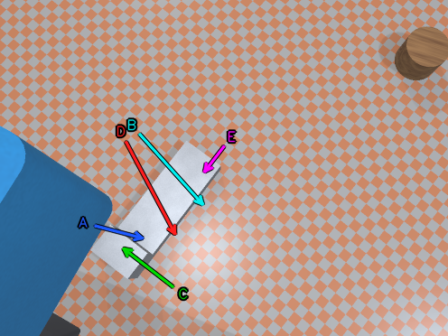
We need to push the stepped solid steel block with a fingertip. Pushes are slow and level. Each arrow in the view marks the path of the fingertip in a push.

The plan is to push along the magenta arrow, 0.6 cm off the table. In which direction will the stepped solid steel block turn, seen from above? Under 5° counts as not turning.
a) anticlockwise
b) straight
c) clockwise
b
